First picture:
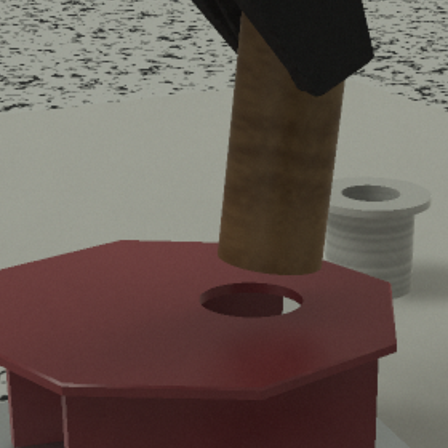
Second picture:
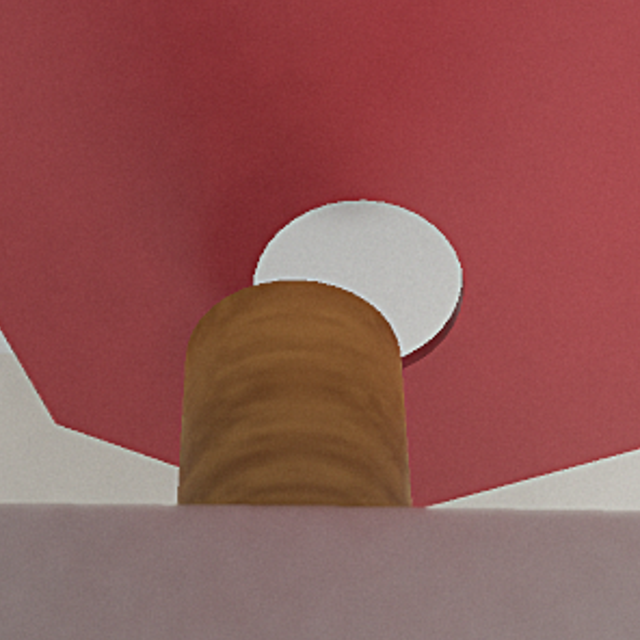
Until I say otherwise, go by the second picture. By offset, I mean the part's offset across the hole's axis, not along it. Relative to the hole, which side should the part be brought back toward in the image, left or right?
Right

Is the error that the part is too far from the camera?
Yes

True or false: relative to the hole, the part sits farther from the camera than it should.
True

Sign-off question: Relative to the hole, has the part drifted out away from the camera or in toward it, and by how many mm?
Out away from the camera, 1.1 mm

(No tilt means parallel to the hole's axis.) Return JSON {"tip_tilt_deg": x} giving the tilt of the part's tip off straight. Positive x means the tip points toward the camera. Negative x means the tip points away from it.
{"tip_tilt_deg": 7}

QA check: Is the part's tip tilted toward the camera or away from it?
The tip is tilted 7° toward the camera.

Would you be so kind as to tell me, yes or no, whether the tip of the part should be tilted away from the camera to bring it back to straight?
Yes
